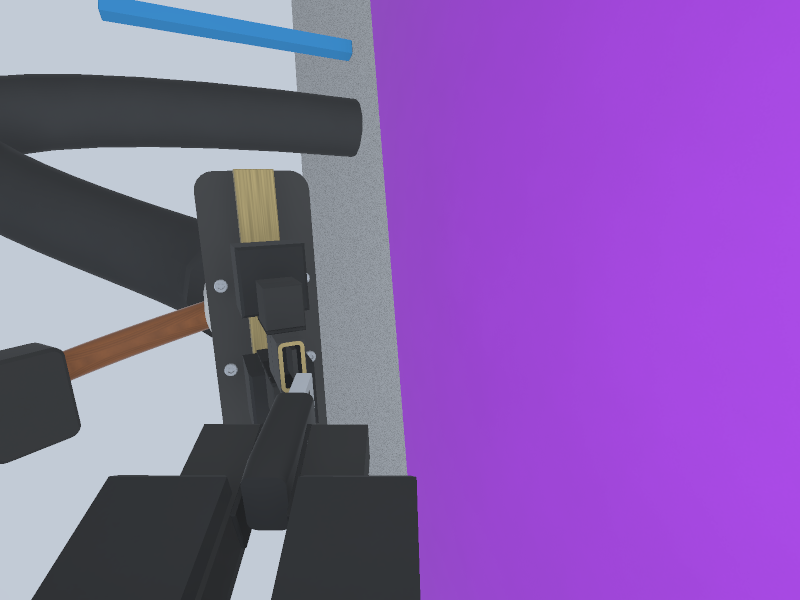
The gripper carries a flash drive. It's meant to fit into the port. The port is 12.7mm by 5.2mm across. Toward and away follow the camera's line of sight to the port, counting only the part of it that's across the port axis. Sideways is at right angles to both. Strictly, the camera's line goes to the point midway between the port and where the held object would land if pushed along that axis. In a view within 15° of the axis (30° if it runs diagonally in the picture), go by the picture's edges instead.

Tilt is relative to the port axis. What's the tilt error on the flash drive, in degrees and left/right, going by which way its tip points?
26° right

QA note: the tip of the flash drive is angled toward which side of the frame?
Right

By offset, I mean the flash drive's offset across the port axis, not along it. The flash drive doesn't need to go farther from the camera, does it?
No, it doesn't.

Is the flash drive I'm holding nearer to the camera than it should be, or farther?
It's farther than it should be.
